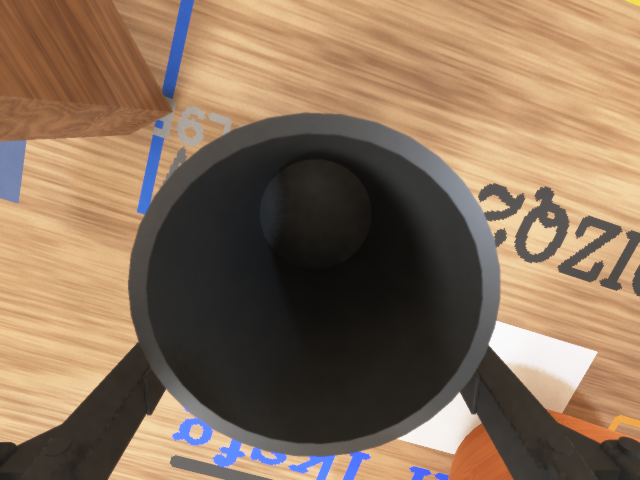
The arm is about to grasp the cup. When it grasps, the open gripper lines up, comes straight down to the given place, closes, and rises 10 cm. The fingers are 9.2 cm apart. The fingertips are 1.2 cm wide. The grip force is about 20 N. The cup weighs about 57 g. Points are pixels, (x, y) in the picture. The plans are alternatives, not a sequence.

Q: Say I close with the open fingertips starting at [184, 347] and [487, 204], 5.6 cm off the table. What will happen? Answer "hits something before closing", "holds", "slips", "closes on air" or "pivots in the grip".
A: holds

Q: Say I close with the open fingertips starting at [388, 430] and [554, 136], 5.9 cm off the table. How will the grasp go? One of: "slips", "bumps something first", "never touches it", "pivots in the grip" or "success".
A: slips

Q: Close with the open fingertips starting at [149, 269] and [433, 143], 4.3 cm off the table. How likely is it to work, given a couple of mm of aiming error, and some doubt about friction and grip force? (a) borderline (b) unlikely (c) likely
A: c

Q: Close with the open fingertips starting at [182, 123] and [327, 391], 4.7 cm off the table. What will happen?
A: It's held firmly, and lifts cleanly.

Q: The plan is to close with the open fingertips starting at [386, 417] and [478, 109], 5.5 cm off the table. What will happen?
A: It slips out as the fingers close.

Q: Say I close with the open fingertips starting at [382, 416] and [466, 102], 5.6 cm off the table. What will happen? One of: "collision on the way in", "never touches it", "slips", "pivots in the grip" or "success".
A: slips

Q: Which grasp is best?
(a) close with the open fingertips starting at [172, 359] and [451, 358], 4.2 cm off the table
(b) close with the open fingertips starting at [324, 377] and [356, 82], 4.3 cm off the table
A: (b)

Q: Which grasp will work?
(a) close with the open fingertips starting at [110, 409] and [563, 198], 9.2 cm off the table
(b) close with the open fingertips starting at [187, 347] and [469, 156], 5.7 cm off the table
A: (b)
